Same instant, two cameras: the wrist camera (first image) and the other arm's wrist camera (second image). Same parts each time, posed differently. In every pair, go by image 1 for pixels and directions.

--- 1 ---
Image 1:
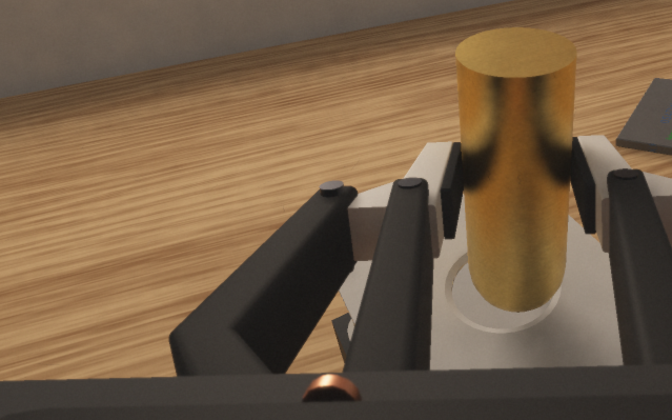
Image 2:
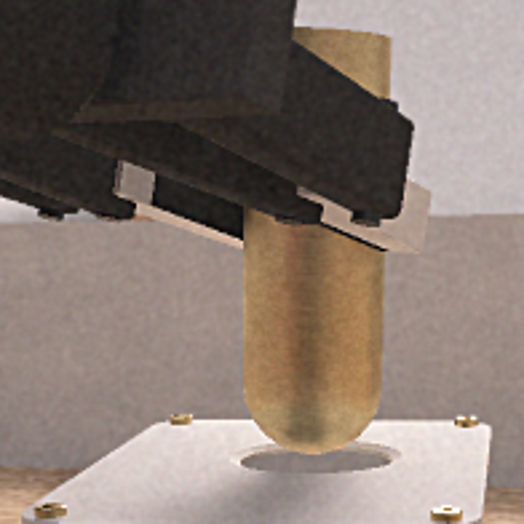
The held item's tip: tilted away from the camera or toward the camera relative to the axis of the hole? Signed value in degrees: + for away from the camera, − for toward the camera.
-1
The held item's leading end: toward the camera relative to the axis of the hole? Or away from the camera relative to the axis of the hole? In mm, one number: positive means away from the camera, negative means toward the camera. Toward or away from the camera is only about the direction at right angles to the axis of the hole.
-6.4

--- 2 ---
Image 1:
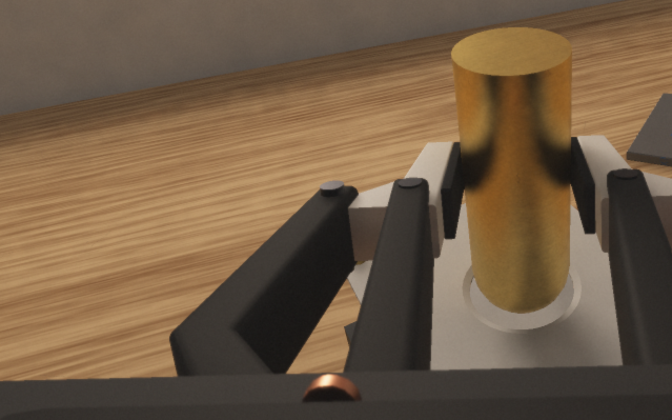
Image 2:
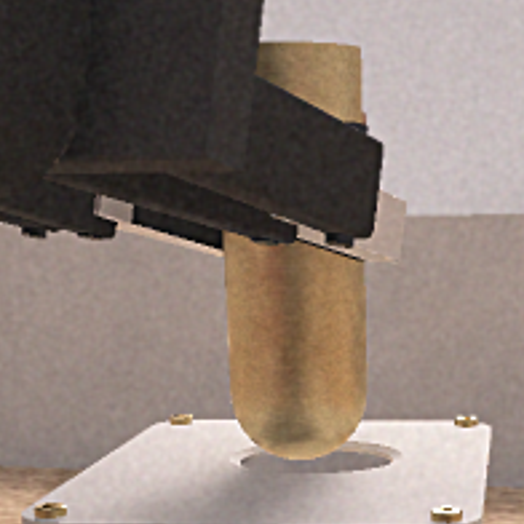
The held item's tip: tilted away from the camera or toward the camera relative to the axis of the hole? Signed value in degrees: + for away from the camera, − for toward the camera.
0
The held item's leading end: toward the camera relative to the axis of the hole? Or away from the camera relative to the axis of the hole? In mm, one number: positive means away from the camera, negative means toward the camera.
-4.7

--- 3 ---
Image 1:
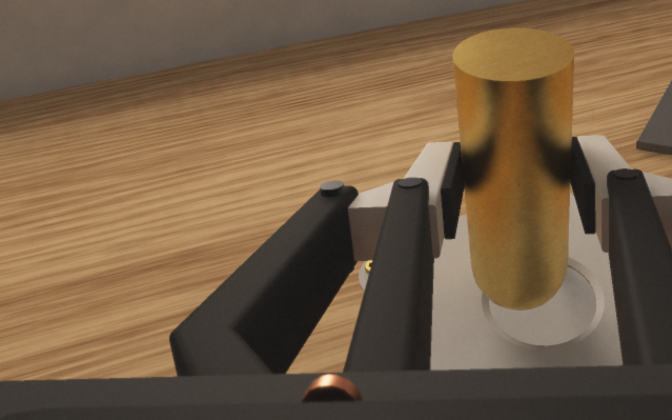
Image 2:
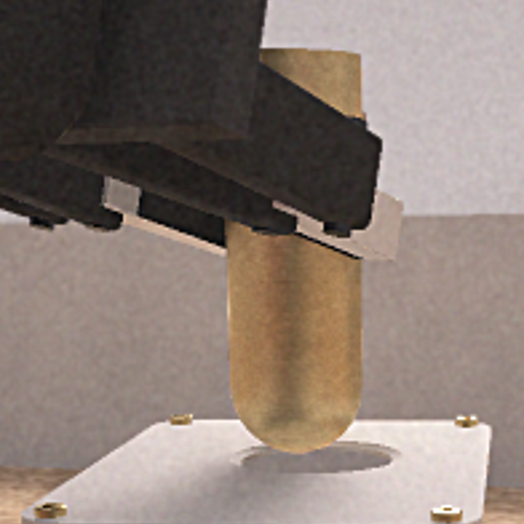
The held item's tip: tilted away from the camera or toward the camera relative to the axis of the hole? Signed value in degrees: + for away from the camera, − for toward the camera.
0
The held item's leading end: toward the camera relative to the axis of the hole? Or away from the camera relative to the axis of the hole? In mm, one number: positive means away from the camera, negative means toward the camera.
1.5

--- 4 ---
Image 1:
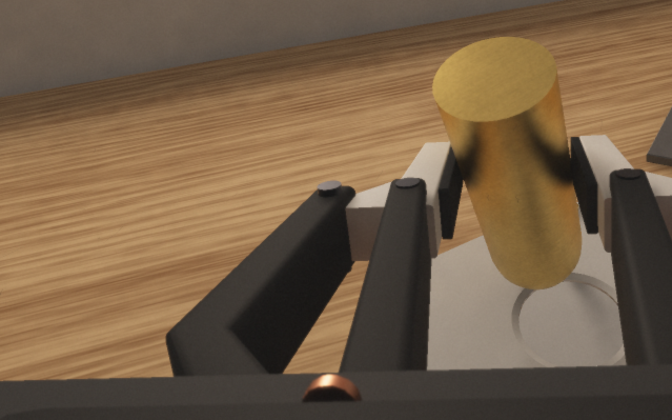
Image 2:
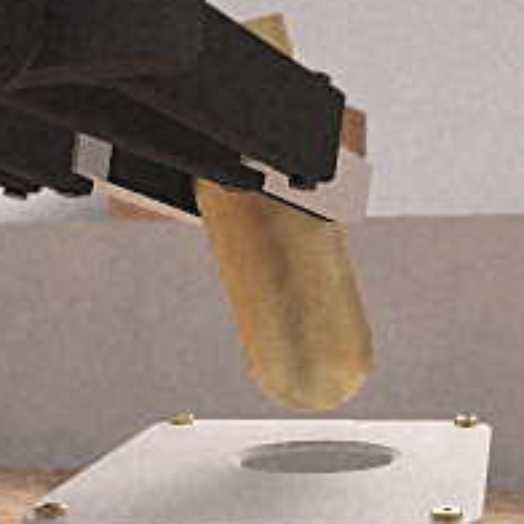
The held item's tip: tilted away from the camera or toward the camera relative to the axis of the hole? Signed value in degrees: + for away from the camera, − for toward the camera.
14
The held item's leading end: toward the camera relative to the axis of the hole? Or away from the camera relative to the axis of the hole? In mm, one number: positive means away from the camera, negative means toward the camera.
12.3

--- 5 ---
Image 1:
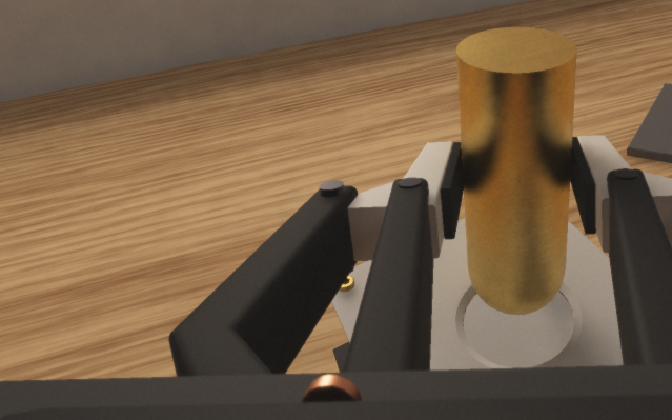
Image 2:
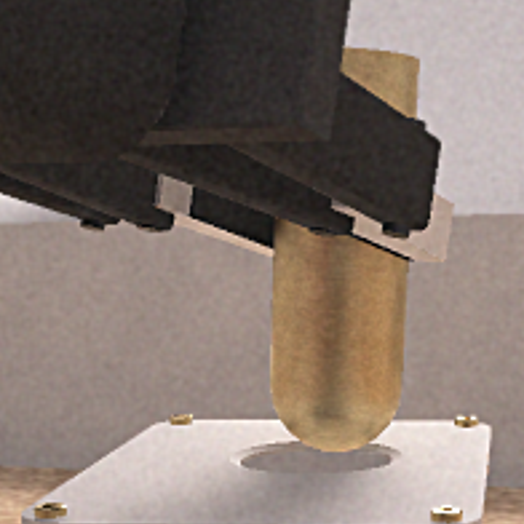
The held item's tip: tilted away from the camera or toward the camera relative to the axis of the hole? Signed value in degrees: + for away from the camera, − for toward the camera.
-3
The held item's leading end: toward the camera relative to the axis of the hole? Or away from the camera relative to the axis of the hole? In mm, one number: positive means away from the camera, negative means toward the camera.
5.6
